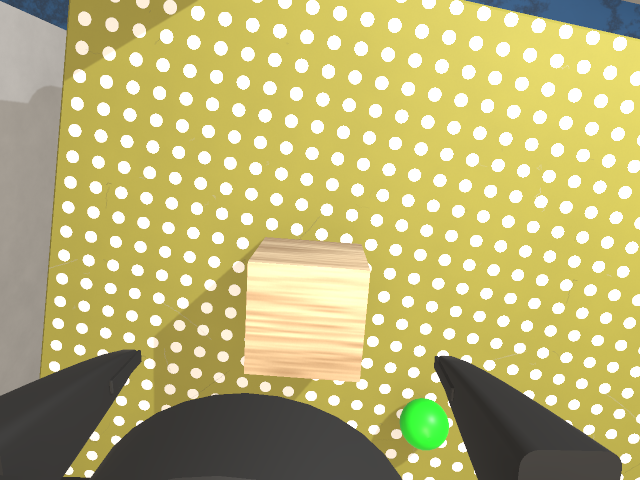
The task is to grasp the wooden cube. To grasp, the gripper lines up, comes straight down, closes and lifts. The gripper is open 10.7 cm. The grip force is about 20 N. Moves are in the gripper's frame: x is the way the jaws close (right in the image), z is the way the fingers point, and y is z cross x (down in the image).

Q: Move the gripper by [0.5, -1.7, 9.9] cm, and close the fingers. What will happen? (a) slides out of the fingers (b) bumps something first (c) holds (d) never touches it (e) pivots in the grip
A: c

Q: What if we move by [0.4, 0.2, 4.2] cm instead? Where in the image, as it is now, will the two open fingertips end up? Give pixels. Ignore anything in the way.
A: [188, 316] and [420, 320]

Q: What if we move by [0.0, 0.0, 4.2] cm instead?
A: [179, 313] and [412, 317]

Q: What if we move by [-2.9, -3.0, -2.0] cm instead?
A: [15, 292] and [360, 298]

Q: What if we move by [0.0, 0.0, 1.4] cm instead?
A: [156, 339] and [425, 344]

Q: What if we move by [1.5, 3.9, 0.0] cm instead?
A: [187, 450] and [466, 456]

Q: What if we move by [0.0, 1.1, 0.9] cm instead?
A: [153, 372] and [426, 378]

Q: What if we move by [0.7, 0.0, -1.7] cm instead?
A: [141, 380] and [469, 387]

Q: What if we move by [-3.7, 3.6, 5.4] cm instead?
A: [119, 371] and [331, 375]
